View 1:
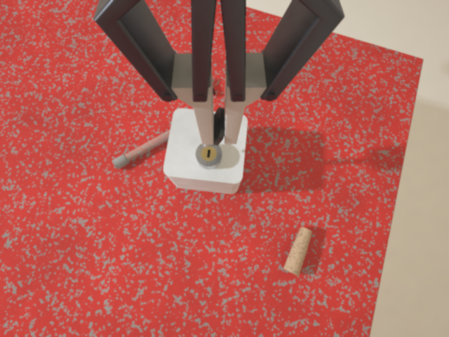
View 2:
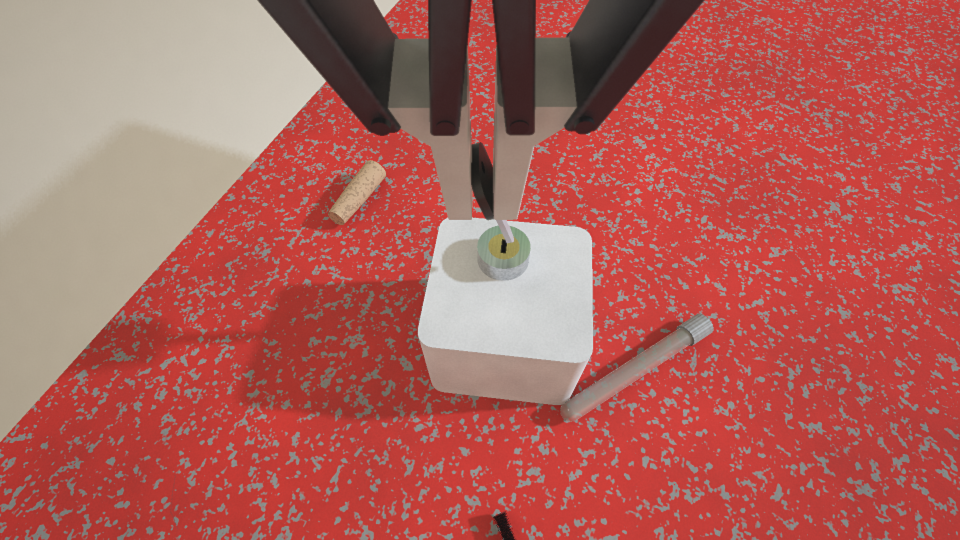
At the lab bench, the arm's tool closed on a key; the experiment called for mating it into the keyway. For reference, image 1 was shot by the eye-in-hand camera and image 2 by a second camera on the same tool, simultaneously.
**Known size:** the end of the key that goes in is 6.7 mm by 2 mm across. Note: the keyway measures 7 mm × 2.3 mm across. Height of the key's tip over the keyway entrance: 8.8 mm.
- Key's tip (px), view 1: (205, 146)
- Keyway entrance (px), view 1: (208, 153)
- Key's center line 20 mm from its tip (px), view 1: (212, 135)
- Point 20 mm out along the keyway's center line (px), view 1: (207, 144)
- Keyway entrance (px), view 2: (503, 246)
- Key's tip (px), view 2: (511, 239)
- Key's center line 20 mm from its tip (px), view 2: (496, 208)
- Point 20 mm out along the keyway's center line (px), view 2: (505, 214)
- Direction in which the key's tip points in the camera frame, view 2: [0.31, 0.50, 0.81]
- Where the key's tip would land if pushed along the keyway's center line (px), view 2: (510, 252)
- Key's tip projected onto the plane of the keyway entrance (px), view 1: (205, 149)
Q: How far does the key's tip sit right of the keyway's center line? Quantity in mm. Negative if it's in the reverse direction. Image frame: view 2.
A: +3
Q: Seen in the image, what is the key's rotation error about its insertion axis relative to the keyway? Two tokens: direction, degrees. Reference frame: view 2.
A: anticlockwise 7
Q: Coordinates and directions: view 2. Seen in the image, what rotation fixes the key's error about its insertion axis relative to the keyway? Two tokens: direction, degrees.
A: clockwise 7
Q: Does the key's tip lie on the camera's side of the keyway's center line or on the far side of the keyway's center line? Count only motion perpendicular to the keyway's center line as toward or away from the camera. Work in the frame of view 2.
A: Camera's side
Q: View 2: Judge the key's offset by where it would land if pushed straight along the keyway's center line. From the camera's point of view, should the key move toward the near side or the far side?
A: Toward the far side.
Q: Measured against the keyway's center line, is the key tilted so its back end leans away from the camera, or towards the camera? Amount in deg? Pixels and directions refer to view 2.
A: 3° towards
